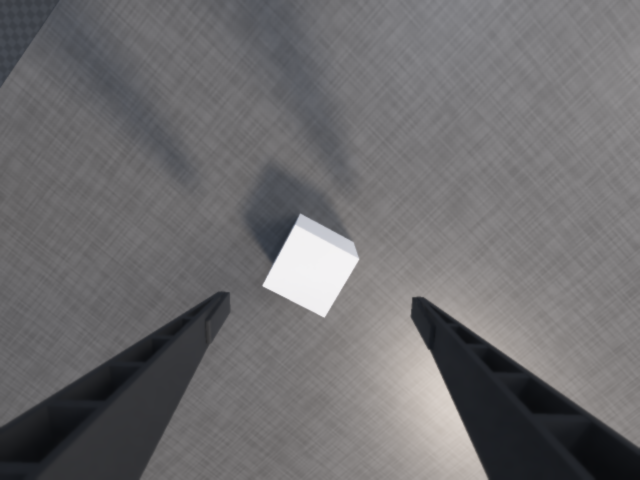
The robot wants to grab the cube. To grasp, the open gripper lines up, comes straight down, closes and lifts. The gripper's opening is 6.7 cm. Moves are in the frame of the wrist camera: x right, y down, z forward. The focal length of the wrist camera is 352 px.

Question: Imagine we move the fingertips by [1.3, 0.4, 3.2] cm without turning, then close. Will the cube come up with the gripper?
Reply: No.

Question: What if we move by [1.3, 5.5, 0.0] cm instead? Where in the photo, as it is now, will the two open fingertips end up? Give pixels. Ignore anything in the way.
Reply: [266, 450] and [446, 456]

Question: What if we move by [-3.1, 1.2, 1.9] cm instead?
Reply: [169, 322] and [326, 327]
